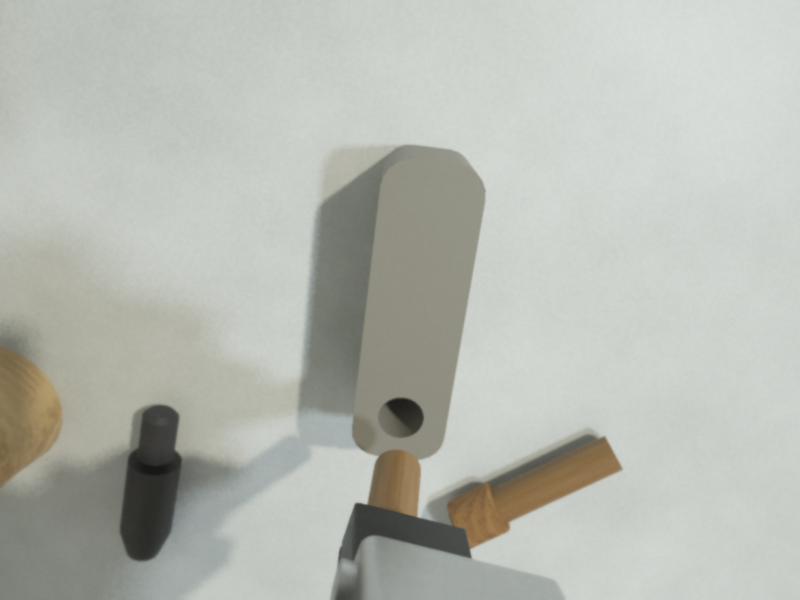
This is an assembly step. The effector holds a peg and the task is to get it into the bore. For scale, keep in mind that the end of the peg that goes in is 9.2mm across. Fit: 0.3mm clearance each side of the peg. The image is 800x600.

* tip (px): [397, 469]
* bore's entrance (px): [400, 417]
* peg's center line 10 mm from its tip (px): [392, 504]
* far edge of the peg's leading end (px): [397, 488]
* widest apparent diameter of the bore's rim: 46 px
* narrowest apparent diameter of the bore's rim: 40 px
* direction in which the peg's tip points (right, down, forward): [0.08, -0.39, 0.92]
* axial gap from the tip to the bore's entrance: 15.3 mm
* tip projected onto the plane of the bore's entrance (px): [397, 428]
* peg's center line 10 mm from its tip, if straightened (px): [397, 501]
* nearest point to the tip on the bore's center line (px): [401, 458]
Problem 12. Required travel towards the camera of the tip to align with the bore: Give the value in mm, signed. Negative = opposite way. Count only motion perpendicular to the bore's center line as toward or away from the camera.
2.5
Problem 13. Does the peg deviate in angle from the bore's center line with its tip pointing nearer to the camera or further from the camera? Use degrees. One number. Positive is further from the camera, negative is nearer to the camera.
-3
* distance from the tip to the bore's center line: 2.6 mm
